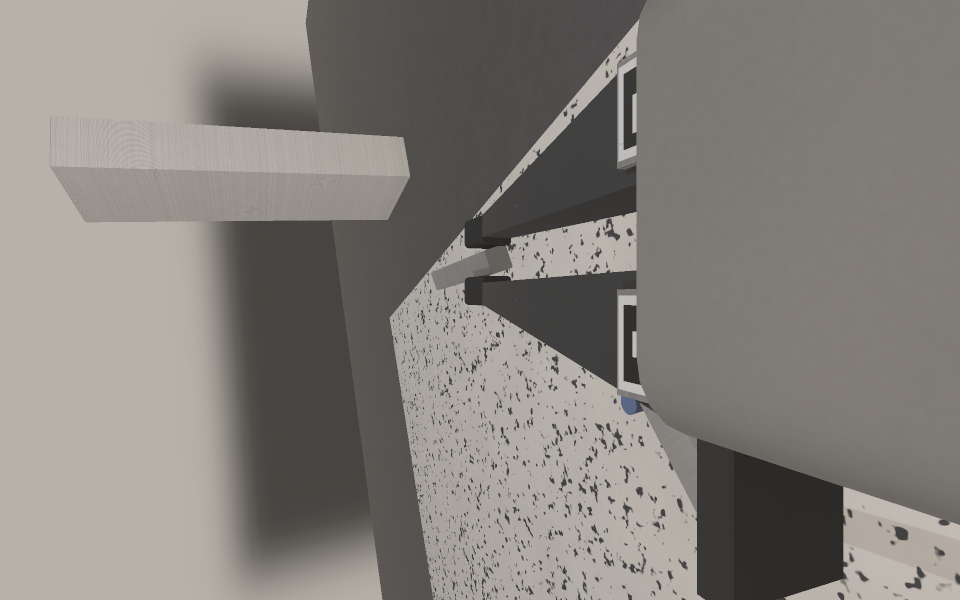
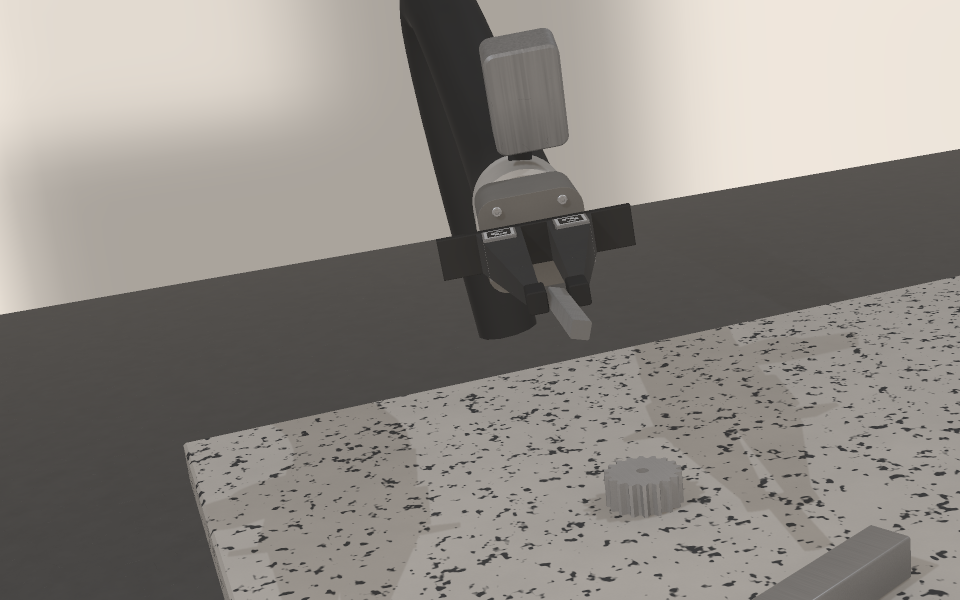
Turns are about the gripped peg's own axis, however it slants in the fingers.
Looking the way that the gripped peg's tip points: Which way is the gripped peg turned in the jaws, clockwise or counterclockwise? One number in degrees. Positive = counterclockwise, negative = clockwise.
18

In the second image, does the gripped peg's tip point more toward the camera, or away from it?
toward

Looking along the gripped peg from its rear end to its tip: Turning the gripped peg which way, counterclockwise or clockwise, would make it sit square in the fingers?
clockwise

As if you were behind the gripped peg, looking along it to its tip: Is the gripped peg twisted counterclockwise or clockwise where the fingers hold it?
counterclockwise

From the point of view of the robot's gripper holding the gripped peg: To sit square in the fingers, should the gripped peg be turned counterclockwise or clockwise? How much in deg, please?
clockwise, 18°
